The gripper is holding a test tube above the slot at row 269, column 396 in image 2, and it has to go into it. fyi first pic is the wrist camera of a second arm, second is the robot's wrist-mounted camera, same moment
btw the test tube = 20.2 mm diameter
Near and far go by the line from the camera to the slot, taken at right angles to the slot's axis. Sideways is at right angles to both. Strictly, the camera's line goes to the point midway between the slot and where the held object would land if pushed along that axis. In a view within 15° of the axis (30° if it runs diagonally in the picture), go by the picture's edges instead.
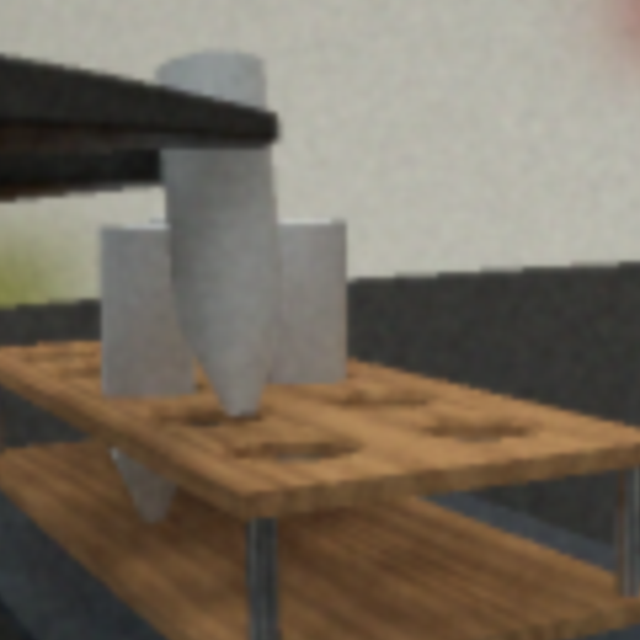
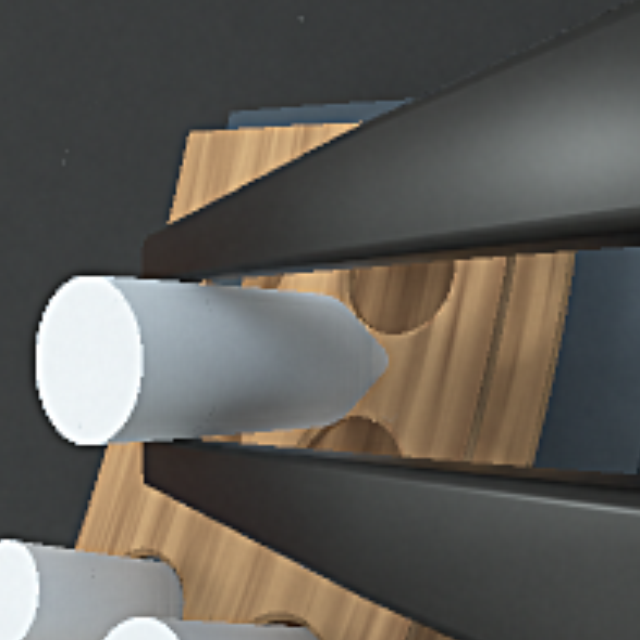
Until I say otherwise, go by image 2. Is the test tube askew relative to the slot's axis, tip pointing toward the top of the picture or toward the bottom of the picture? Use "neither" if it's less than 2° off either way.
Up
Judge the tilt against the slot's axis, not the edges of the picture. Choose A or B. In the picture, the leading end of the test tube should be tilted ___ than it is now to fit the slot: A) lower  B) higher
A
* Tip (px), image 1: (242, 415)
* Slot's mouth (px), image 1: (291, 446)
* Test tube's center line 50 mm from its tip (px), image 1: (215, 141)
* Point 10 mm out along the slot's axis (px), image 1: (290, 387)
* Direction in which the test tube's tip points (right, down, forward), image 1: [0.12, 0.99, -0.02]
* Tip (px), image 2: (375, 360)
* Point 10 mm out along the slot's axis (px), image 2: (368, 250)
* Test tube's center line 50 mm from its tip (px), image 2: (168, 360)
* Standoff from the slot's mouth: 3.0 mm
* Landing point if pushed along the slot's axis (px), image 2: (384, 364)
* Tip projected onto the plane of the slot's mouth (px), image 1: (242, 431)
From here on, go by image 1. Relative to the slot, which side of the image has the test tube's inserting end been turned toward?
Right
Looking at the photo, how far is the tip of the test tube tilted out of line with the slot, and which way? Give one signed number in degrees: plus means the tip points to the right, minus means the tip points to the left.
5°
